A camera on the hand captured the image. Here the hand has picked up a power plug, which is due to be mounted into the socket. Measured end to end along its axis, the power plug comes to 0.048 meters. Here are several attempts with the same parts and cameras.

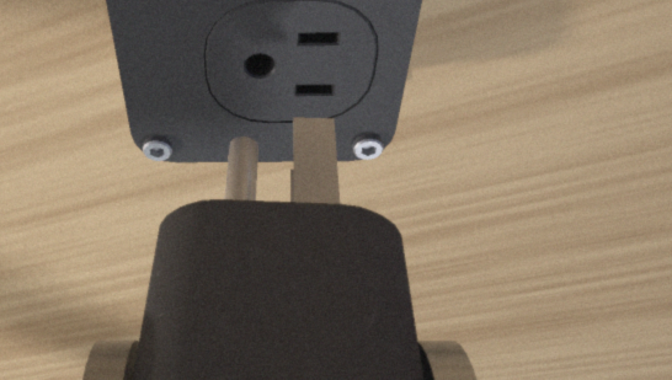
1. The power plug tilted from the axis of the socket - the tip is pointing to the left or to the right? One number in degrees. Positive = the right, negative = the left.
3
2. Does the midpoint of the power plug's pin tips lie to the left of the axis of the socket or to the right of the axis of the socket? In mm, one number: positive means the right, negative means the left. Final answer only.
-3.0
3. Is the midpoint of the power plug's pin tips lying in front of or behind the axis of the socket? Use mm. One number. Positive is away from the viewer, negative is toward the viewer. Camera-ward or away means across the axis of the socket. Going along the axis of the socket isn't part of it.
-1.7
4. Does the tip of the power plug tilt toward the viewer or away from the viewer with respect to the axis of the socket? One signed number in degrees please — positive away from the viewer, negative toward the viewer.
-2
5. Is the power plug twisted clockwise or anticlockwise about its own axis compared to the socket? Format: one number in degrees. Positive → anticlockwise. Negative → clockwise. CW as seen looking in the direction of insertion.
0
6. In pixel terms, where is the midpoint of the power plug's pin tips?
(279, 145)
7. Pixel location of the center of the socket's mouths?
(290, 65)
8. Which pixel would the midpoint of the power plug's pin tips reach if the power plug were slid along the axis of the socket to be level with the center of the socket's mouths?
(274, 60)
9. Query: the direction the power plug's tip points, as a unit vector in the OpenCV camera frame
[0.07, -0.68, 0.73]

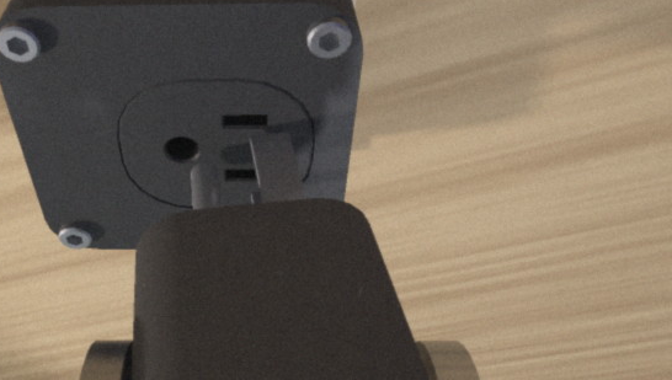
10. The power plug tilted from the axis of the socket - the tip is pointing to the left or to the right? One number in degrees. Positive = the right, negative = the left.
-7
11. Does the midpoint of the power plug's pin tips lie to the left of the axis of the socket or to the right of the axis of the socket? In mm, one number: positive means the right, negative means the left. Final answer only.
4.0
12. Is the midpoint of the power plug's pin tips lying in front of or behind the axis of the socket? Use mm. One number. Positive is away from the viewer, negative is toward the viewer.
2.2
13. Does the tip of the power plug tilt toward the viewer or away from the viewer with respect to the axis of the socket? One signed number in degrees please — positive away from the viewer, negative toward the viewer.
5
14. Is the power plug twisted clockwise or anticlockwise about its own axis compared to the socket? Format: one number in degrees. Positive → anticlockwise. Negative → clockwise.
0
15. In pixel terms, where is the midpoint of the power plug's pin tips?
(239, 167)
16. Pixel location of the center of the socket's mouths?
(216, 149)
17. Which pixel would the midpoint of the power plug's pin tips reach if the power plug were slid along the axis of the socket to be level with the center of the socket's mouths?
(239, 159)
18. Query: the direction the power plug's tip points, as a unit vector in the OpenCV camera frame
[-0.10, -0.56, 0.82]

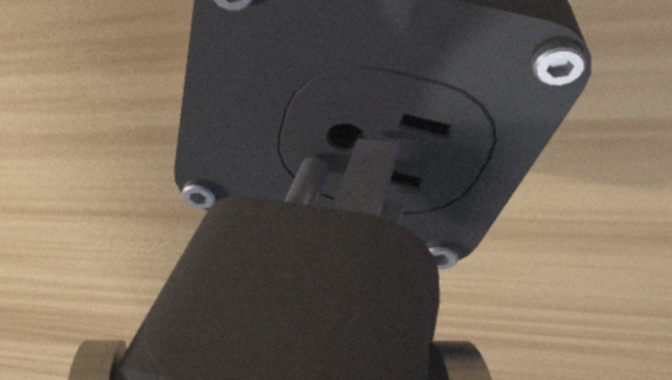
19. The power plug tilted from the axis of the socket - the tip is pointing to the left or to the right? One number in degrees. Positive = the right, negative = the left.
11
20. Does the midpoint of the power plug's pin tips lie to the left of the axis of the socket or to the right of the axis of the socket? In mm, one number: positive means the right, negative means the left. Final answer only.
-4.7
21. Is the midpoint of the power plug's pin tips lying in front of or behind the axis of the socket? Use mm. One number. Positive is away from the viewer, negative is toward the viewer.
3.6
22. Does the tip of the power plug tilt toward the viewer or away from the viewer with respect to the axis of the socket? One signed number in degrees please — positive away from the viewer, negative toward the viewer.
3
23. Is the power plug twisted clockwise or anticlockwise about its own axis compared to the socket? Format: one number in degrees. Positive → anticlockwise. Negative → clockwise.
21
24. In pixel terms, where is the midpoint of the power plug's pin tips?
(350, 169)
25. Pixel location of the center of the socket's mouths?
(381, 146)
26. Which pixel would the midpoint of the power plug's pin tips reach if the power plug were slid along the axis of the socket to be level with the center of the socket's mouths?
(351, 160)
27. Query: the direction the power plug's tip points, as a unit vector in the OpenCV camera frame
[0.39, -0.56, 0.73]

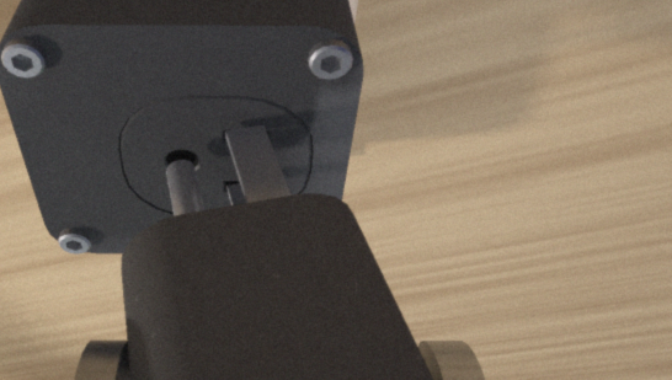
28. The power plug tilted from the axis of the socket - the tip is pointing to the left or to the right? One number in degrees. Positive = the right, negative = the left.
-13
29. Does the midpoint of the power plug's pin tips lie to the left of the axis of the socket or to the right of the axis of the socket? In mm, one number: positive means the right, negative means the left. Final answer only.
-0.2
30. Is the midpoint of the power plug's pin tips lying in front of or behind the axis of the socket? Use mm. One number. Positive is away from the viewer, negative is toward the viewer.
-2.4
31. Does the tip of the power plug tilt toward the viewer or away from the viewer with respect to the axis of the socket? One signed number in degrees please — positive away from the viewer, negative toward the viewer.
4
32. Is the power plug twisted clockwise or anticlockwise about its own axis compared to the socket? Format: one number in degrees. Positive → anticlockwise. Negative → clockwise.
0
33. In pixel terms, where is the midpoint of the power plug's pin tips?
(214, 162)
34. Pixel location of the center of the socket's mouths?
(216, 162)
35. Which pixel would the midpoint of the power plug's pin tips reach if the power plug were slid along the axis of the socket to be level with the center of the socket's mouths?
(215, 152)
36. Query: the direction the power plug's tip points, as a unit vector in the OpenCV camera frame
[-0.21, -0.59, 0.78]

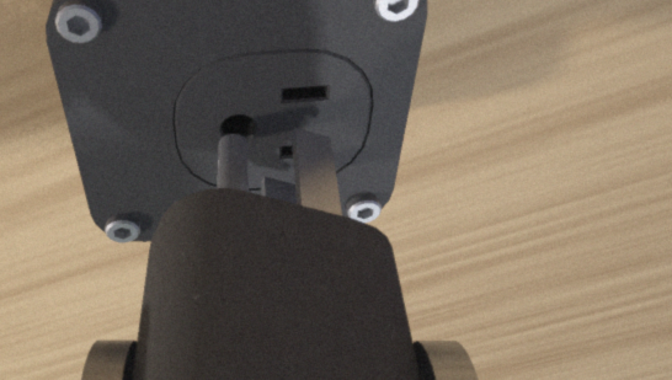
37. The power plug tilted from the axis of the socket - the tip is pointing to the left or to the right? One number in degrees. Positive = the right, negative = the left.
6
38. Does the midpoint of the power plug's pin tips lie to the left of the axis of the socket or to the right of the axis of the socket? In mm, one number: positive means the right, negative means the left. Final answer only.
-2.0
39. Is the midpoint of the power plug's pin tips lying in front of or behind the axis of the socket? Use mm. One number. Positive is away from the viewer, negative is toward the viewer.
2.8
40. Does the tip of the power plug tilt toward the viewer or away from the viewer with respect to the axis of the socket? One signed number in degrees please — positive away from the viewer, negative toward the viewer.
-2
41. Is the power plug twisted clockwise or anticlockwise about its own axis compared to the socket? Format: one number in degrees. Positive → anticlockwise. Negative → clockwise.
-22
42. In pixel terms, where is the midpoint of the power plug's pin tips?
(266, 151)
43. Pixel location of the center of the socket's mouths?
(273, 126)
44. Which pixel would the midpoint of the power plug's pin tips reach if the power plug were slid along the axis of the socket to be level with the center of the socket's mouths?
(264, 140)
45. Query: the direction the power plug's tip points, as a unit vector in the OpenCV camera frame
[0.02, -0.65, 0.76]

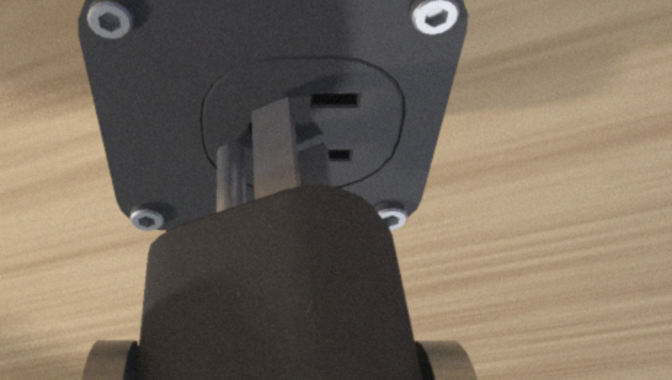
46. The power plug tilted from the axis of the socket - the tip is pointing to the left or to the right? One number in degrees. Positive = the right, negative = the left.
-1
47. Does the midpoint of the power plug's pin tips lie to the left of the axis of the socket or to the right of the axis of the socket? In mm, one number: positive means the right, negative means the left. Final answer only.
-6.5
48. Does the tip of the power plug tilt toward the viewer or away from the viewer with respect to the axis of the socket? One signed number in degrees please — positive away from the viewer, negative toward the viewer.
-6
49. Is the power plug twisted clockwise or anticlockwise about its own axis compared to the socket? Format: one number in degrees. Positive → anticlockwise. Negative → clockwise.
29
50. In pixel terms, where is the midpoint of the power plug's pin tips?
(262, 138)
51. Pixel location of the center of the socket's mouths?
(301, 129)
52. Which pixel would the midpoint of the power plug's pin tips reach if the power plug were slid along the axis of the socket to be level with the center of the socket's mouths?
(262, 129)
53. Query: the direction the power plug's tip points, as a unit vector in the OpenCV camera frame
[0.00, -0.72, 0.69]
